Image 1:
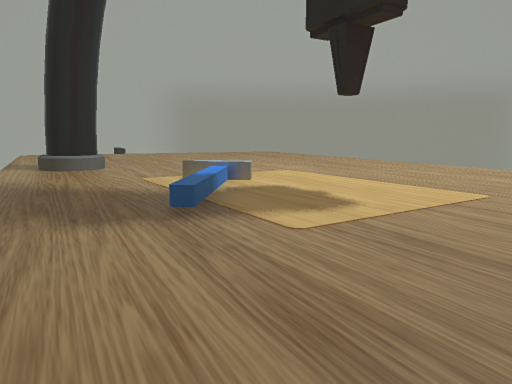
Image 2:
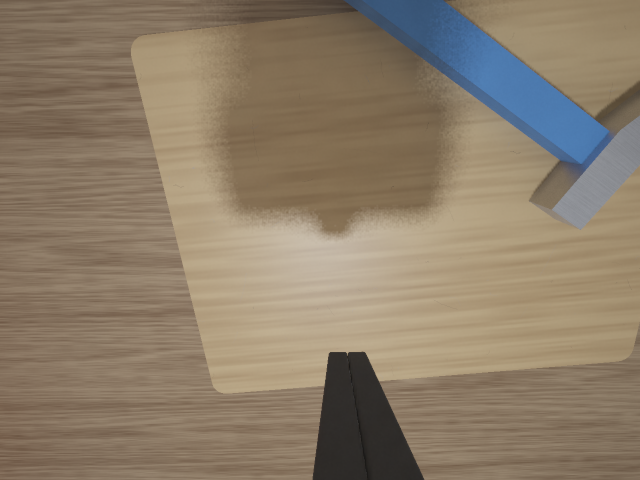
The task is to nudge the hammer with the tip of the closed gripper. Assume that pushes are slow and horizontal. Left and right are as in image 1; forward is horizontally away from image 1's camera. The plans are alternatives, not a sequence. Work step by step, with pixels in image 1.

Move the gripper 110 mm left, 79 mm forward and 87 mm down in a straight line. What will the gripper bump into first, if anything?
Path of the gripper's tip: (348, 95) to (232, 179)
Height above the table: 88 mm to 0 mm
After 136 mm, a finger hits the hammer at (250, 161).
Answer: The hammer

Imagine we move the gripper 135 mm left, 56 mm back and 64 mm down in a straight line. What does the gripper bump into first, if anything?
Path of the gripper's tip: (348, 95) to (191, 169)
Height above the table: 88 mm to 24 mm
Nothing is in the way.
Answer: Nothing

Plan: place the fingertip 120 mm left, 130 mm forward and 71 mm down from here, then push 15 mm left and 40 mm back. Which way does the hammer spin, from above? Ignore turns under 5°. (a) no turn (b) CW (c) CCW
Center of mass: (221, 170)
Path: (227, 162) to (212, 164)
Looking along the push, its line passes 16 mm right of the center of mass.
Pushing on the right turns it counterclockwise.
Answer: c

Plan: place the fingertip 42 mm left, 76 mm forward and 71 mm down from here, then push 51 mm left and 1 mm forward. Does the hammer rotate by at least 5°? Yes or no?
Center of mass: (221, 170)
Path: (292, 165) to (248, 165)
The line of the push goes through the center of mass.
That leaves almost no lever to turn it.
Answer: No

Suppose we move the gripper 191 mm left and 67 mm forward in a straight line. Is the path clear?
Path of the gripper's tip: (348, 95) to (158, 100)
Height above the table: 88 mm to 88 mm
Nothing is in the way.
Answer: Yes
